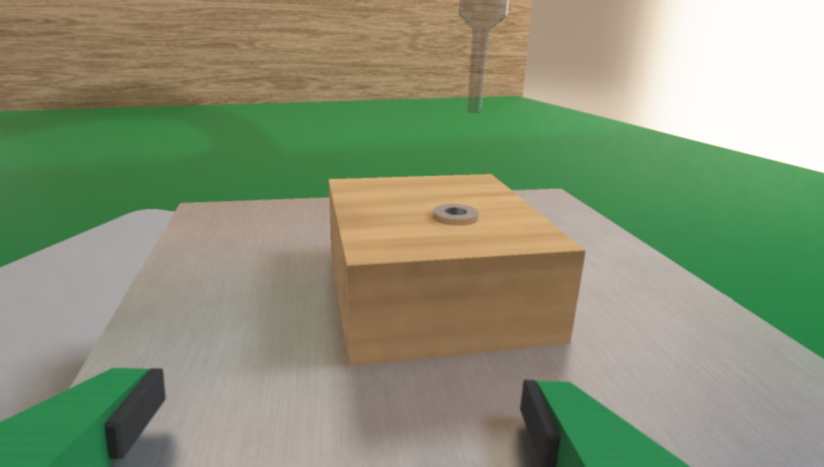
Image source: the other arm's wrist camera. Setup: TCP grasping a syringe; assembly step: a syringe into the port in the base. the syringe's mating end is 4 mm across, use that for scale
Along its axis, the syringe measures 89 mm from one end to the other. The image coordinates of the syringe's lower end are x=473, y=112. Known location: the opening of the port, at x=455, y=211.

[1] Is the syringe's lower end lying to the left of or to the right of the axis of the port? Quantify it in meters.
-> 0.0027 m right
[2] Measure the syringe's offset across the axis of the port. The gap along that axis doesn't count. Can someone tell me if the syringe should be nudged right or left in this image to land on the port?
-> It should be nudged left.
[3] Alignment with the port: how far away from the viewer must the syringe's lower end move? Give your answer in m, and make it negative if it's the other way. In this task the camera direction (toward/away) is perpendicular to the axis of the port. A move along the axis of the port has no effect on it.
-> -0.0008
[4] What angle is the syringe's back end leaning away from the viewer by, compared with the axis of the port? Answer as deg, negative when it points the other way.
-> 7
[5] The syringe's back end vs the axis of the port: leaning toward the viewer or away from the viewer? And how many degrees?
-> 7° away
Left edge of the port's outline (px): x=444, y=210
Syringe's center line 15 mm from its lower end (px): x=479, y=45
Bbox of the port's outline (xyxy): [444, 207, 467, 215]
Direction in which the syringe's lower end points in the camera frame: [-0.06, 0.96, 0.26]
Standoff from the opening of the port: 0.0248 m
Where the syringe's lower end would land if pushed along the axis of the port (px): x=466, y=210
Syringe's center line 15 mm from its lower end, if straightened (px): x=478, y=45
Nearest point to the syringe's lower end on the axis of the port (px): x=462, y=112
